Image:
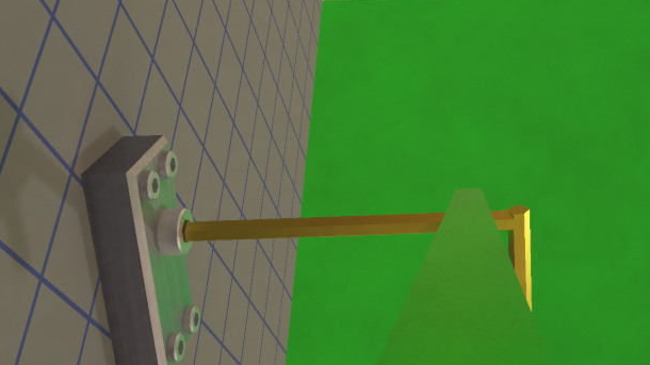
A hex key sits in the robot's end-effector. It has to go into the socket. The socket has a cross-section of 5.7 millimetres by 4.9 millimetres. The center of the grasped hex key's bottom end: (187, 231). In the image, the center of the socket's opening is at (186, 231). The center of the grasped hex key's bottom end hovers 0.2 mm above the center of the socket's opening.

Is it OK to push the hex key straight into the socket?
Yes. It's lined up and straight, so push it straight in.

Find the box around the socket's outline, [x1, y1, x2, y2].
[182, 220, 190, 242]

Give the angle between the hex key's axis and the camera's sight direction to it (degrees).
71

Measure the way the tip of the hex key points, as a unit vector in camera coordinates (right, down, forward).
[-1.00, 0.04, 0.01]

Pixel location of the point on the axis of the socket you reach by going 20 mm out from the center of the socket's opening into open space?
(272, 227)

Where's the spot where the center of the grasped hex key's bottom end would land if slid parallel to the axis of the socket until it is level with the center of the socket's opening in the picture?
(186, 231)

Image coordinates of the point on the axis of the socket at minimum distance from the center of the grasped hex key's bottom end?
(187, 231)
